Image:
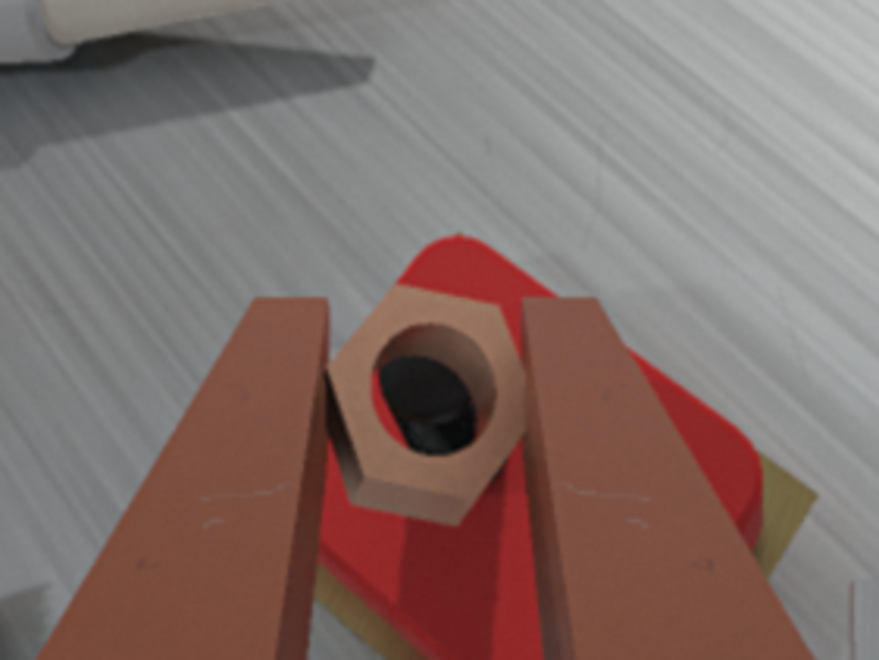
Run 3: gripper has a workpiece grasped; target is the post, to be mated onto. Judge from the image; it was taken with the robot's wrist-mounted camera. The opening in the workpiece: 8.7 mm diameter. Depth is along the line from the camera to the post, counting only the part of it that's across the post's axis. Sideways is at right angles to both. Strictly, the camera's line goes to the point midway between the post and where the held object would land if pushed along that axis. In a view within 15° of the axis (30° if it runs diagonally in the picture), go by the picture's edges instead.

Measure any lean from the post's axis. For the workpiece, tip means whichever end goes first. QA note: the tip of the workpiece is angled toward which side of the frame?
Left
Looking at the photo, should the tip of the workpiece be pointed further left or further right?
It should be pointed further right.
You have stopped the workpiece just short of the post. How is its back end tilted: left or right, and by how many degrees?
Right, 16°
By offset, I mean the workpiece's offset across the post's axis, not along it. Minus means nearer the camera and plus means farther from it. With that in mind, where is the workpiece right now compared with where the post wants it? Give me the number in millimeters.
-4.0 mm
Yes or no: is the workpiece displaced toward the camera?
Yes
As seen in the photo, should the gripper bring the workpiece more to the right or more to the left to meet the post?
It should bring it more to the right.
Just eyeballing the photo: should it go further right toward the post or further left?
It should go further right.
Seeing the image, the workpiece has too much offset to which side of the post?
The left
